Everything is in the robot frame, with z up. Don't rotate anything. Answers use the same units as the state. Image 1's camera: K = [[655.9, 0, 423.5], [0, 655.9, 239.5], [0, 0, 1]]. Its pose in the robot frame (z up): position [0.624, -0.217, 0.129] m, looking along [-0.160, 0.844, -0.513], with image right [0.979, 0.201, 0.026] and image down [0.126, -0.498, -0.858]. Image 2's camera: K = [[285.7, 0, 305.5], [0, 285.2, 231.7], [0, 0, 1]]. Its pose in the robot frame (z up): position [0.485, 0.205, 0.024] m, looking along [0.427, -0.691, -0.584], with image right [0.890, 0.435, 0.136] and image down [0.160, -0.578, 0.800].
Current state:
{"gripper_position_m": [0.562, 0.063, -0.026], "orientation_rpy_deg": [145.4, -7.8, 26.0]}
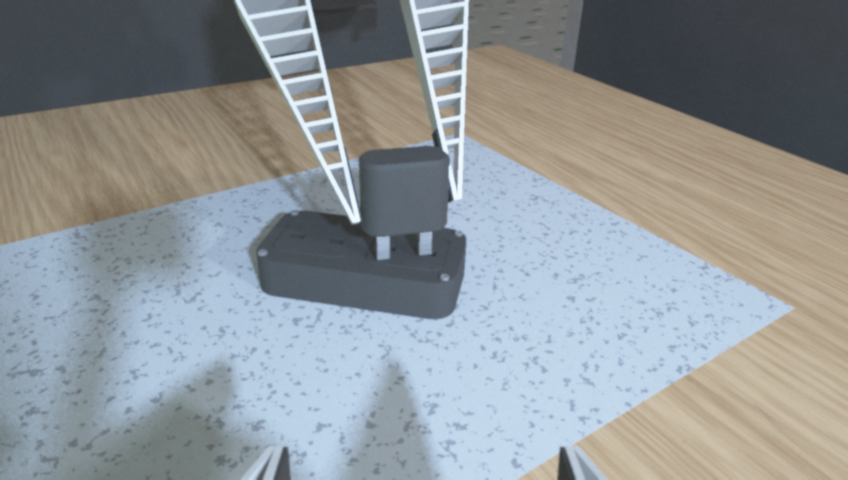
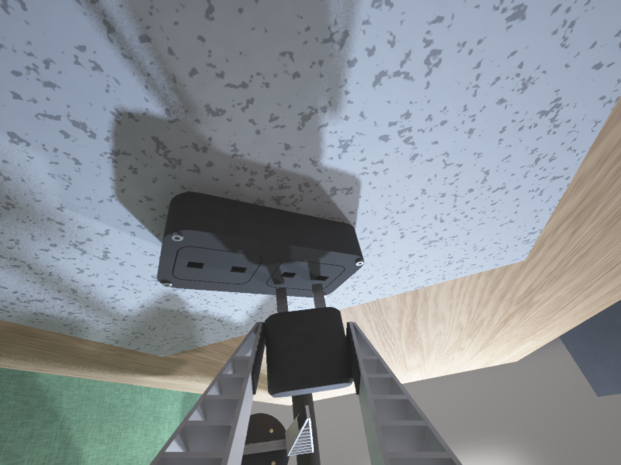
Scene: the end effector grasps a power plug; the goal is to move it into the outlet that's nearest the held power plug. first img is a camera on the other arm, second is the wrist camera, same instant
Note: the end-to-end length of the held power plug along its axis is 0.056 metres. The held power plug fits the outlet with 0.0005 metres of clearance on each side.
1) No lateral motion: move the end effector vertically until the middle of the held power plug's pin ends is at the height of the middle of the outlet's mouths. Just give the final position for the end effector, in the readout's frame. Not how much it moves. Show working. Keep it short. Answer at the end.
Now at [0.562, 0.063, -0.026]
Move by [0.000, 0.000, -0.002]
x: 0.562 + 0.000 = 0.562
y: 0.063 + 0.000 = 0.063
z: -0.026 - 0.002 = -0.028
Answer: [0.562, 0.063, -0.028]
